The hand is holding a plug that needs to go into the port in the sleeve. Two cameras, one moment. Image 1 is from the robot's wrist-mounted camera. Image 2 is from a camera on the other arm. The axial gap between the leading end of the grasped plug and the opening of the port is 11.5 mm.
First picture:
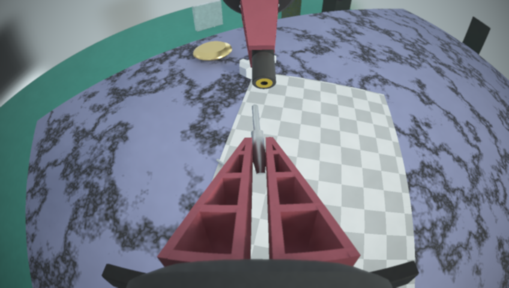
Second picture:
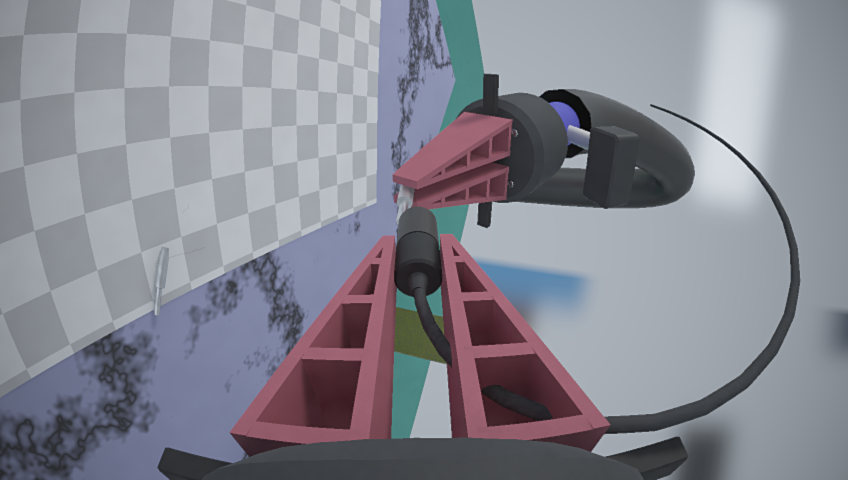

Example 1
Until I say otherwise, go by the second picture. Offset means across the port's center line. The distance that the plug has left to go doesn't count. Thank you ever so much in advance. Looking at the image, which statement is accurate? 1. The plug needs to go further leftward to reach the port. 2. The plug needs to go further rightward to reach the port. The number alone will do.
2

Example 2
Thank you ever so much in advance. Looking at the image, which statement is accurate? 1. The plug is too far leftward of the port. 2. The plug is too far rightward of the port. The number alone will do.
1

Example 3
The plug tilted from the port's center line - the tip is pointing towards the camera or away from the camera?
away

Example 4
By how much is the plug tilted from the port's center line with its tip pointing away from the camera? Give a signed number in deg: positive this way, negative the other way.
4

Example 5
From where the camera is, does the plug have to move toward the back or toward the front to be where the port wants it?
front

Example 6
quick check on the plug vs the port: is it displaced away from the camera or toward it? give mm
away from the camera, 6 mm

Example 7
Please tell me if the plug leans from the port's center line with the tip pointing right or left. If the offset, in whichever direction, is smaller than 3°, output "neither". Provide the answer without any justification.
left

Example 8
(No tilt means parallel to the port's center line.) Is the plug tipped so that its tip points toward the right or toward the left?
Its tip points toward the left.

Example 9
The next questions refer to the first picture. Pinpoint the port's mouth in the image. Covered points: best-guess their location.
(264, 83)

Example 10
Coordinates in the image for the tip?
(254, 105)

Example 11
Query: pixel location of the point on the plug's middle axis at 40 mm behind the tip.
(260, 169)

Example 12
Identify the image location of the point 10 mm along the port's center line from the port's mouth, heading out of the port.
(264, 97)

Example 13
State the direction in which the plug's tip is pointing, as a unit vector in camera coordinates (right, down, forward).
[-0.07, -0.93, 0.37]

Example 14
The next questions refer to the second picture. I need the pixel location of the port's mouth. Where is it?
(417, 223)

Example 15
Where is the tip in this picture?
(400, 223)

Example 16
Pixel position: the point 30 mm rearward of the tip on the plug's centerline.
(406, 191)

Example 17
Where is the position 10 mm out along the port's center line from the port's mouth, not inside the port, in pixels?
(417, 211)

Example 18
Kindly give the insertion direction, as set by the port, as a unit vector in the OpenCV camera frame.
[0.02, 0.51, -0.86]

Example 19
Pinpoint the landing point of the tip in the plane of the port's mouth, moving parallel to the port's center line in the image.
(399, 237)

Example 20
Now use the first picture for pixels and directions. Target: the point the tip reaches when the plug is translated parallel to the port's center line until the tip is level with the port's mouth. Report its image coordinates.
(254, 89)

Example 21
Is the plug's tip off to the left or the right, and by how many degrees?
The left, 4°

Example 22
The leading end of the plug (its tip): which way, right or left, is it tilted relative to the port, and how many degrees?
Left, 4°
